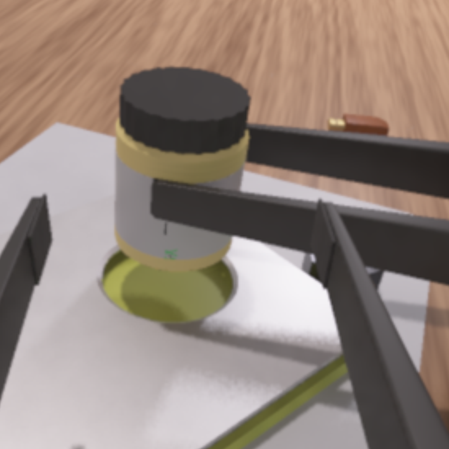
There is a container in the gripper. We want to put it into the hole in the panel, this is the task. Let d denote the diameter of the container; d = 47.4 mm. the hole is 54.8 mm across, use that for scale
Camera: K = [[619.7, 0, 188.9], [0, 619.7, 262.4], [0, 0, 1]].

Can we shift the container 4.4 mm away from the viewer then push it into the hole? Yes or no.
No. That move goes the wrong way. Shift the container 4.4 mm toward the viewer. Then guide it straight in.
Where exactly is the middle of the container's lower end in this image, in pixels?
(173, 237)
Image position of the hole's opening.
(168, 274)
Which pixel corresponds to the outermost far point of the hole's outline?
(171, 236)
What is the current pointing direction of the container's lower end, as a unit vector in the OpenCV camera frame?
[-0.08, 0.78, 0.62]
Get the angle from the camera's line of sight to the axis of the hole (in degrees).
51.1°
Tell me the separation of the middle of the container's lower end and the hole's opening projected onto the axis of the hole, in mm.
15.6 mm
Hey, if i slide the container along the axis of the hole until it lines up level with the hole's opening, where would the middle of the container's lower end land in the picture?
(170, 268)
